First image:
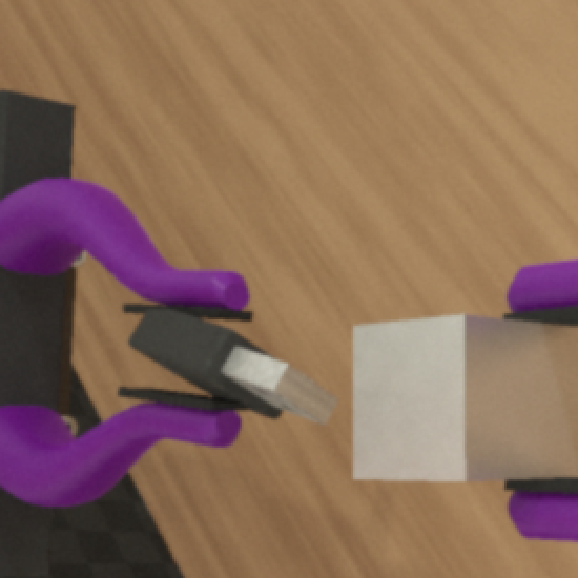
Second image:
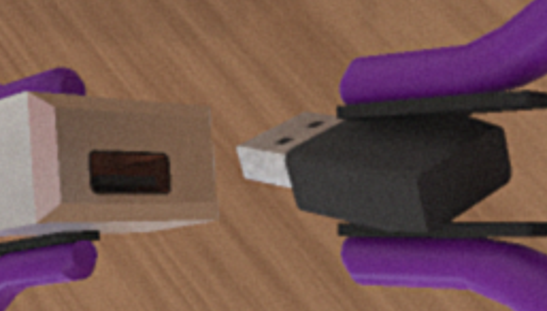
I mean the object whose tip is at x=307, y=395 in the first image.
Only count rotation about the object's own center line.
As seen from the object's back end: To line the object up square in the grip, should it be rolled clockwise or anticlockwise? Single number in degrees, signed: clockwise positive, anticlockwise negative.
+25
